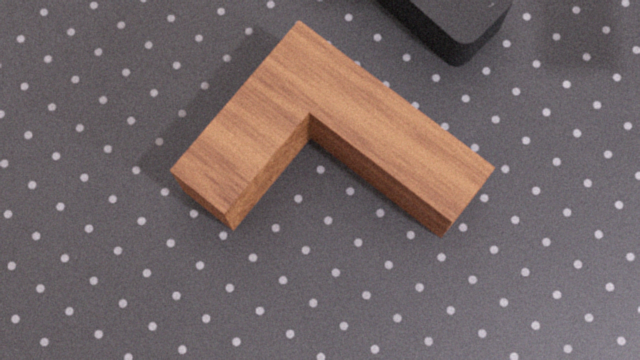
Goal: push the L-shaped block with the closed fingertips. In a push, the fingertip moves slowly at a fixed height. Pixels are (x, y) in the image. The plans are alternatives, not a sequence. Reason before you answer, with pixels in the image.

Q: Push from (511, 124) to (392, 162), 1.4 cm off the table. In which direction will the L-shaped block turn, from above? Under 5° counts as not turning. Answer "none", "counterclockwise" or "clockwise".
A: Center of mass: (327, 139)
Looking along the push, its line passes 1.5 cm left of the center of mass.
Pushing on the left turns it clockwise.
Answer: clockwise

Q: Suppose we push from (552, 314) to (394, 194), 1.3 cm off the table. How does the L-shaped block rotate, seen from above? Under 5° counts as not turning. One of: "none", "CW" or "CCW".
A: Center of mass: (327, 139)
The line of the push goes through the center of mass.
That leaves almost no lever to turn it.
Answer: none

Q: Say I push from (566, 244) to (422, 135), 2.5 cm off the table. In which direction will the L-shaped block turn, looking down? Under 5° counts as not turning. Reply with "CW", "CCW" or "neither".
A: Center of mass: (327, 139)
Looking along the push, its line passes 1.9 cm right of the center of mass.
Pushing on the right turns it counterclockwise.
Answer: CCW

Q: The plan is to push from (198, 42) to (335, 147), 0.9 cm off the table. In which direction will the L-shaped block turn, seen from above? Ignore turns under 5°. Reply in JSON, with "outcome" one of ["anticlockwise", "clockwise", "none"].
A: Center of mass: (327, 139)
Looking along the push, its line passes 0.1 cm left of the center of mass.
That leaves almost no lever to turn it.
Answer: {"outcome": "none"}

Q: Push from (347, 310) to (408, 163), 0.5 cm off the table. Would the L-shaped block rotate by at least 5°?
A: Center of mass: (327, 139)
Looking along the push, its line passes 2.9 cm right of the center of mass.
Pushing on the right turns it counterclockwise.
Answer: Yes

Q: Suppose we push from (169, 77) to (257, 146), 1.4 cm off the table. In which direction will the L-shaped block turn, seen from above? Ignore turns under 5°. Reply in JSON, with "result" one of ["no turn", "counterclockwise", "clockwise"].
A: Center of mass: (327, 139)
Looking along the push, its line passes 1.7 cm right of the center of mass.
Pushing on the right turns it counterclockwise.
Answer: {"result": "counterclockwise"}

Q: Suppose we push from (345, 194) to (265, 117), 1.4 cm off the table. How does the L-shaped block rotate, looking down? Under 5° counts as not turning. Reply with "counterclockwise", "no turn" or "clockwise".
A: Center of mass: (327, 139)
Looking along the push, its line passes 0.9 cm left of the center of mass.
Pushing on the left turns it clockwise.
Answer: clockwise

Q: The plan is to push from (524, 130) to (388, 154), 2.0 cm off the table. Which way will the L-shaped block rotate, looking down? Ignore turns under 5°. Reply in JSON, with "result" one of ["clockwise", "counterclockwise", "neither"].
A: Center of mass: (327, 139)
Looking along the push, its line passes 1.0 cm left of the center of mass.
Pushing on the left turns it clockwise.
Answer: {"result": "clockwise"}
